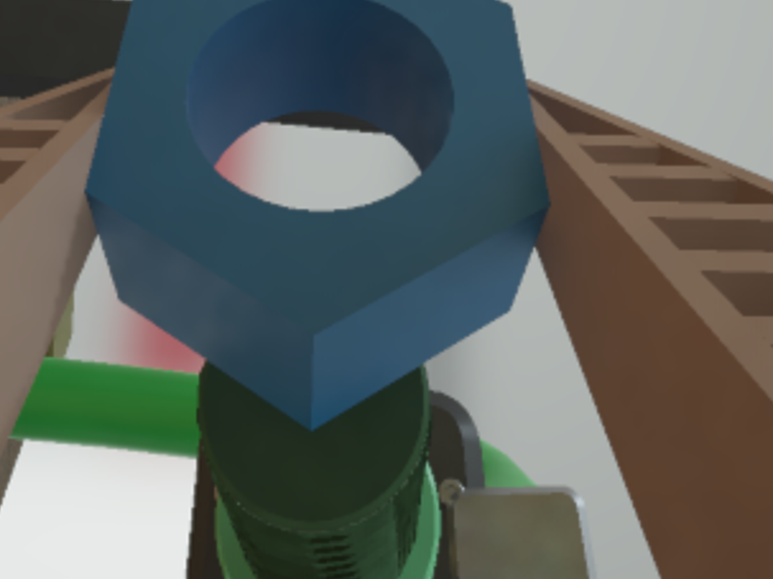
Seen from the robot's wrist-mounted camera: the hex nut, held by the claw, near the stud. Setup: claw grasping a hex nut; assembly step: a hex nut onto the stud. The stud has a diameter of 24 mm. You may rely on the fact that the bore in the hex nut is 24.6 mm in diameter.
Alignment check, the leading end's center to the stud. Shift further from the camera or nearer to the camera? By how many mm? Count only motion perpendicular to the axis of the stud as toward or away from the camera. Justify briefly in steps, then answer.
Leading end at (317, 204), stud at (313, 390)
Gap along the axis ≈ 6.3 mm
Pushed straight on, it lands at (319, 233)
Its miss has a component of 155.1 px further from the camera
Scale that way ≈ 9.44 px/mm
Offset = 155.1 / 9.44 = 16.4 mm
So: 16.4 mm nearer
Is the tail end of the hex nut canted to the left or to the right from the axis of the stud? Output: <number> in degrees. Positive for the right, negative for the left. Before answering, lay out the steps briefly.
Leading end at (317, 204)
20 mm back along its center line: (320, 91)
If it were straight, that would be at (308, 91)
The difference has a component of 11.6 px to the right
At about 10.83 px/mm, that's 11.6 / 10.83 = 1.1 mm
Its tail end leans asin(1.1 / 20) = 3° that way, so its leading end points to the left
So: 3
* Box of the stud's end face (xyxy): [203, 283, 423, 520]
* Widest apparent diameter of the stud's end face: 238 px
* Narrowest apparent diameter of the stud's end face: 219 px
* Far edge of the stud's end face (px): (304, 283)
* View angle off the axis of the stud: 19°
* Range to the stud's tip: 9.6 cm
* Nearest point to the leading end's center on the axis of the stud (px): (310, 365)
